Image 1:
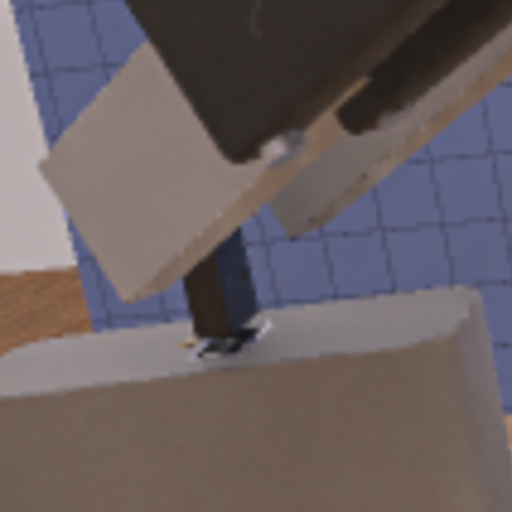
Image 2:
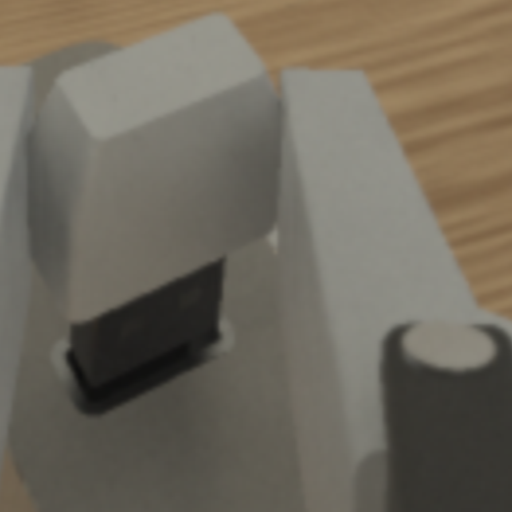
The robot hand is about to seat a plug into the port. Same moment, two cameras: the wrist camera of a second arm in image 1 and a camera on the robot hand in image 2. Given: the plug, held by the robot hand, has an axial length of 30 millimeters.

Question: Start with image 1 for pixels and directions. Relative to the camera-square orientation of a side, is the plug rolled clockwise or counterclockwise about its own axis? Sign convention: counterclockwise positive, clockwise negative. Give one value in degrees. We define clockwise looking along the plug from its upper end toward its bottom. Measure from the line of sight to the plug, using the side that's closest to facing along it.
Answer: -19.2

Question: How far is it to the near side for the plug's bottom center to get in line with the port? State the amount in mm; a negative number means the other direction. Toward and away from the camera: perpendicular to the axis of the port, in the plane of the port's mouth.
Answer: 0

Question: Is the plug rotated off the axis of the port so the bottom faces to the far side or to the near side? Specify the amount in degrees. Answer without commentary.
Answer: near side, 0.2 degrees

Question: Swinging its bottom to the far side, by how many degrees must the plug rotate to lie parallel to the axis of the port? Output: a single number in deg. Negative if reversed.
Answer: 0.2

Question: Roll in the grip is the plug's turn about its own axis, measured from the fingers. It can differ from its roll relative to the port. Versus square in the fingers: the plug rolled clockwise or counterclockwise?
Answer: counterclockwise

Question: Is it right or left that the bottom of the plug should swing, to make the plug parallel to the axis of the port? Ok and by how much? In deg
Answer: right, 0.1 degrees

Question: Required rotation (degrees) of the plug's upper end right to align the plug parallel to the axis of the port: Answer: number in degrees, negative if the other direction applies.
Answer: -0.1
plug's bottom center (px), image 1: (229, 326)
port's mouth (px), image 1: (230, 340)
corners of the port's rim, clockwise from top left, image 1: (193, 357), (224, 329), (266, 324), (236, 352)
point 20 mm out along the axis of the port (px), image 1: (193, 178)
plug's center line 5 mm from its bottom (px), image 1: (220, 286)
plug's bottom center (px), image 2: (144, 335)
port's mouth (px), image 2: (143, 346)
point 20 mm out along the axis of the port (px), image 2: (154, 179)
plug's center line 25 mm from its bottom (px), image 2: (159, 120)
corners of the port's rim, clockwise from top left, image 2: (61, 353), (193, 289), (225, 339), (89, 406)
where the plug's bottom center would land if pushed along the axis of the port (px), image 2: (143, 349)
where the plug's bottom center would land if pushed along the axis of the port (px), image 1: (232, 340)

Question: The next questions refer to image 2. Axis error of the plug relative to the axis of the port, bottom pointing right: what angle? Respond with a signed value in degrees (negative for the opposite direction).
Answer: -0.2

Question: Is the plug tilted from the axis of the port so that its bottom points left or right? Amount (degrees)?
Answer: left, 0.2 degrees
